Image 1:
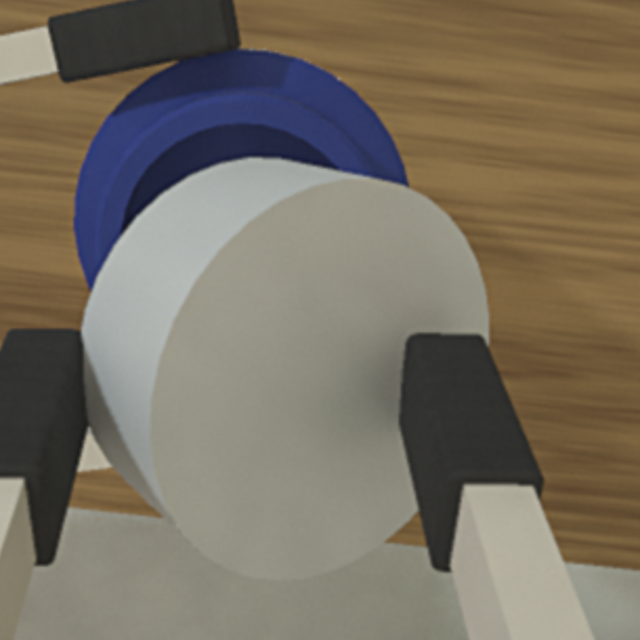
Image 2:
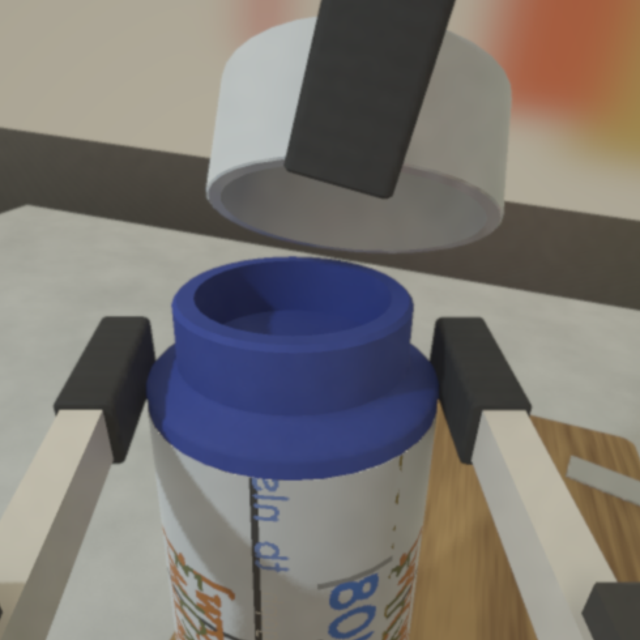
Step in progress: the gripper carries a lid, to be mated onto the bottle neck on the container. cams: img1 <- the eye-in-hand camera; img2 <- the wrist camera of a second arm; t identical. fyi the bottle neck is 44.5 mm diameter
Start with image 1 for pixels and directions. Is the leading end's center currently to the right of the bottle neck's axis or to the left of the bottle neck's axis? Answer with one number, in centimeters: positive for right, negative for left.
0.09
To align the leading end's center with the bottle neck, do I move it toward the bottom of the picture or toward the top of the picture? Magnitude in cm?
0.99 cm up
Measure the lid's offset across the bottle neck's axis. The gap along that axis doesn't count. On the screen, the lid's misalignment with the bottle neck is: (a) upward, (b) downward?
(b) downward
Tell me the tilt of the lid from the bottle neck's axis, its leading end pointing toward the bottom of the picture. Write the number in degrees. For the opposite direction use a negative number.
-0.9
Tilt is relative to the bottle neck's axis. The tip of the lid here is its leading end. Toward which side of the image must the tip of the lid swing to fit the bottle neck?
Right
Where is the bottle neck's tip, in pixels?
(242, 248)
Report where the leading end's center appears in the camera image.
(248, 341)
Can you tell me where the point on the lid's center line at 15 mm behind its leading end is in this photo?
(312, 375)
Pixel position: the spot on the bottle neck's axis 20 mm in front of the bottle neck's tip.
(241, 280)
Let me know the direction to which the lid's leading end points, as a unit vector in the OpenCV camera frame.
[-0.52, -0.27, 0.81]
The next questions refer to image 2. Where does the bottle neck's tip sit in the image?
(292, 292)
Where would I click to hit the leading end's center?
(350, 216)
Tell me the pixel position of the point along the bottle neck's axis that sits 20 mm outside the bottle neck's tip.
(293, 183)
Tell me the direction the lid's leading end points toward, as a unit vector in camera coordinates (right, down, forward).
[-0.11, 0.99, -0.12]
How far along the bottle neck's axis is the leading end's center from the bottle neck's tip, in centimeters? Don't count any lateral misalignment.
1.46 cm
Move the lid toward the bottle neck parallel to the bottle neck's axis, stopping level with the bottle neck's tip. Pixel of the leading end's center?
(346, 294)
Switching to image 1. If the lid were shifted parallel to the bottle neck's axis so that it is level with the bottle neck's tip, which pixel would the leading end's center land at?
(248, 312)
